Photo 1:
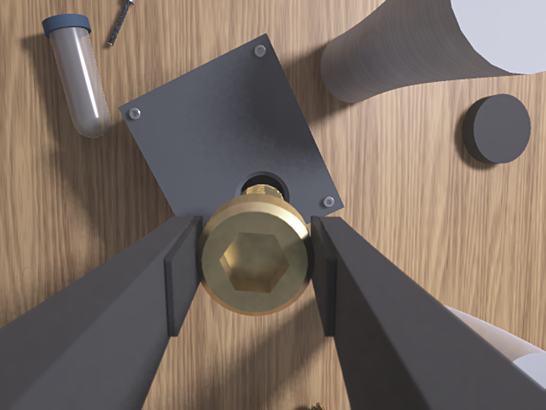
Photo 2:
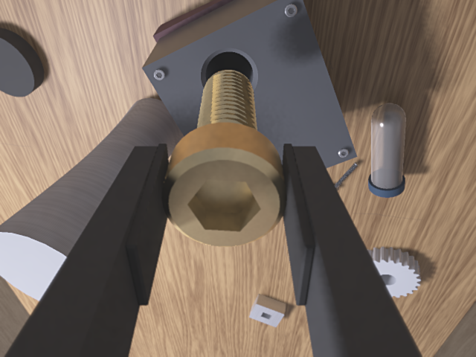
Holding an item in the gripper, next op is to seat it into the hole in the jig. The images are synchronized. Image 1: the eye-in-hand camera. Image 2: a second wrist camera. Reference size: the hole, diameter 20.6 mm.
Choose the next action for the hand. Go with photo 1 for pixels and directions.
It's lined up and straight, so slide it straight in.
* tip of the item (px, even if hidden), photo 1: (261, 207)
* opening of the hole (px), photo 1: (262, 198)
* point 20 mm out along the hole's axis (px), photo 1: (261, 207)
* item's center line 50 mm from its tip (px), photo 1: (257, 241)
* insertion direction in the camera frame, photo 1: [0.00, -0.21, 0.98]
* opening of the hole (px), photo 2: (229, 77)
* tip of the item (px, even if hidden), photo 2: (228, 93)
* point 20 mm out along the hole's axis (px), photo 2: (228, 95)
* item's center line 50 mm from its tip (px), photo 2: (226, 162)
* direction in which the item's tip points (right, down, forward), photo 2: [0.00, -0.58, 0.82]
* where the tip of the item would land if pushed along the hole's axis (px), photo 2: (229, 76)
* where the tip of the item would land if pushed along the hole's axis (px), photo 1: (262, 198)
